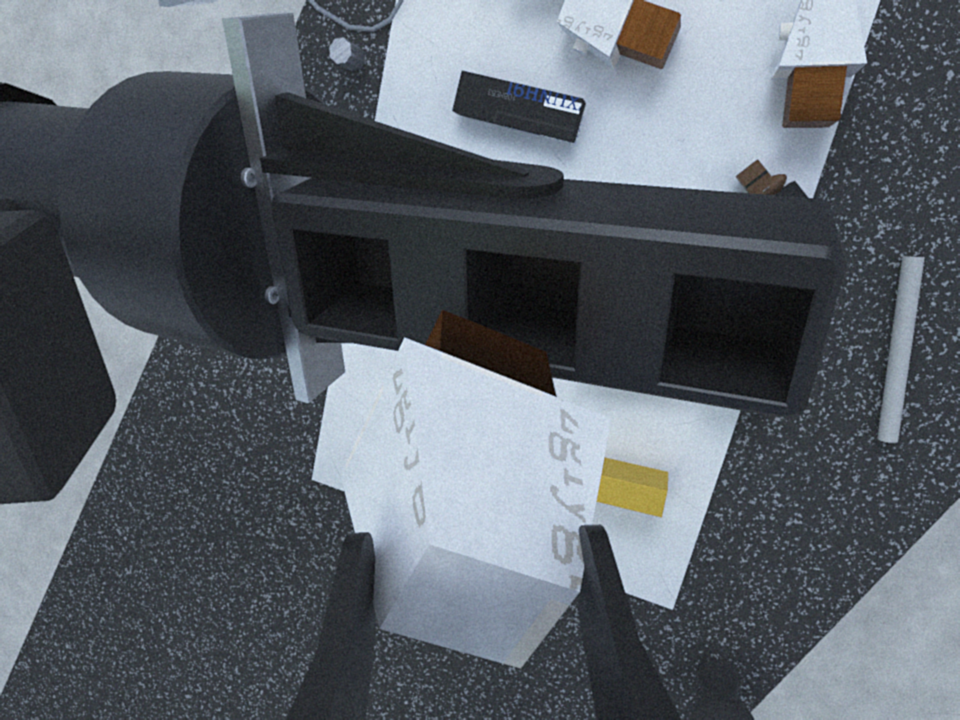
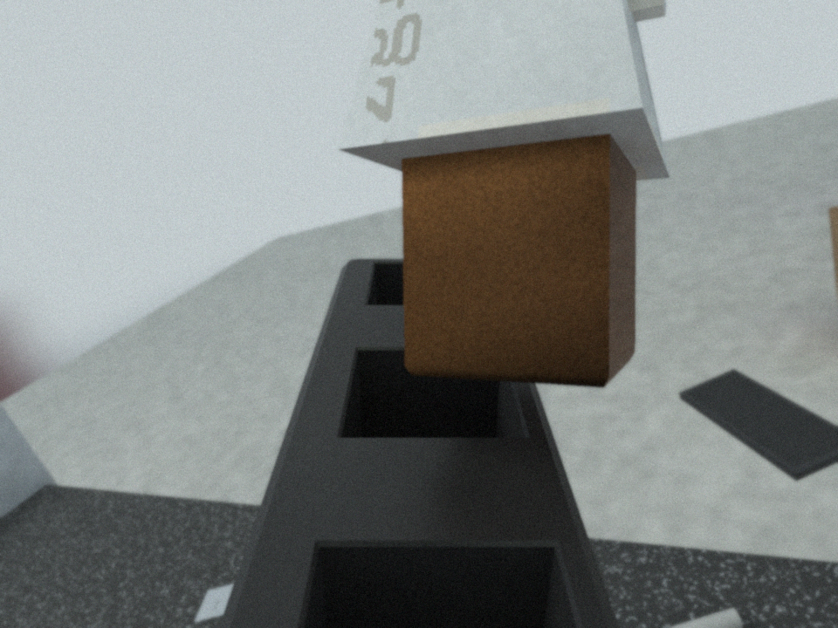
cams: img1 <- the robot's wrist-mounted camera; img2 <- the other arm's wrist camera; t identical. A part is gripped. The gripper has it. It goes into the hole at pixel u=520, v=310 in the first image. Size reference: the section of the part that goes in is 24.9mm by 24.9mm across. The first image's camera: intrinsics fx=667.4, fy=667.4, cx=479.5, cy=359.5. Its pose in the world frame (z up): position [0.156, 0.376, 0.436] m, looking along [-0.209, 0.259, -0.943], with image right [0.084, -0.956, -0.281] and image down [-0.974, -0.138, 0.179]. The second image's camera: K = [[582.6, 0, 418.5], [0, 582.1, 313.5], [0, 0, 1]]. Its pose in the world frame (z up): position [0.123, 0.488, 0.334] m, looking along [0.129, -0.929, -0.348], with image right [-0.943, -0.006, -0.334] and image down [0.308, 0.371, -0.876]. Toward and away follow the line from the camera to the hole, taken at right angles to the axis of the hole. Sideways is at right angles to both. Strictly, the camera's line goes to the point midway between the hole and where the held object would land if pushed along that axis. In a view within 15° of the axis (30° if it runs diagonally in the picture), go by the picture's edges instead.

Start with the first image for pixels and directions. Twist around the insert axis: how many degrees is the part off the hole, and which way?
26.3°, clockwise
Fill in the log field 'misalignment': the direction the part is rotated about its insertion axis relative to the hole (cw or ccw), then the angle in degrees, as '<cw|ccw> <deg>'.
cw 26.3
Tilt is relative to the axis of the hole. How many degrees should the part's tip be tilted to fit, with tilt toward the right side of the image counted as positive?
18.2°
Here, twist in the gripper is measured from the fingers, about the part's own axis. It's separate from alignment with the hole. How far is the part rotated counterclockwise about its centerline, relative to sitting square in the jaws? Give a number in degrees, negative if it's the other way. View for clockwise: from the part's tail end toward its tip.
-26.3
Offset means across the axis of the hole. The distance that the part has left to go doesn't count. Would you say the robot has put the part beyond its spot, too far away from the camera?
Yes
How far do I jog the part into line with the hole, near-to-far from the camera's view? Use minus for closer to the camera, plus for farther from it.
-15.6 mm
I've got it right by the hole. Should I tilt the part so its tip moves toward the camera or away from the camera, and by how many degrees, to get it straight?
Tip toward the camera, 12.3°
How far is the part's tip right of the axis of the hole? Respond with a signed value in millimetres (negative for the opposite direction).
-0.9
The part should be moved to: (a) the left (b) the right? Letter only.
b
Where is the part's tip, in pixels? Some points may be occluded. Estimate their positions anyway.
[470, 373]
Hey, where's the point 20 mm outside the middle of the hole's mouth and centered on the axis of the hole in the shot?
[490, 354]
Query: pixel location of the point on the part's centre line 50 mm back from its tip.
[475, 534]
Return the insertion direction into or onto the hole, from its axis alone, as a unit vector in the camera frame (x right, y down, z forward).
[0.35, -0.49, 0.80]
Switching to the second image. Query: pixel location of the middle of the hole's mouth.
[431, 386]
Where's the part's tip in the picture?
[528, 367]
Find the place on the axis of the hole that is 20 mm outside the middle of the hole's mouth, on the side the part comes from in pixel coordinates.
[432, 266]
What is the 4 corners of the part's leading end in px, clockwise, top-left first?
[411, 375], [477, 353], [630, 360], [603, 387]
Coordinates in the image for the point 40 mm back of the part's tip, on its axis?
[526, 68]
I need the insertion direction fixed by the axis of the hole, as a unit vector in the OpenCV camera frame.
[0.00, 0.91, 0.42]
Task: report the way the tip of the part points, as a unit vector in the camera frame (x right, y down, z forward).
[0.01, 1.00, 0.06]
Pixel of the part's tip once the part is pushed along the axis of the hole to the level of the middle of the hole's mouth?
[523, 419]
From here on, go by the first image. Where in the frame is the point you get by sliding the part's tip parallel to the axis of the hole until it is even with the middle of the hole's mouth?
[483, 355]
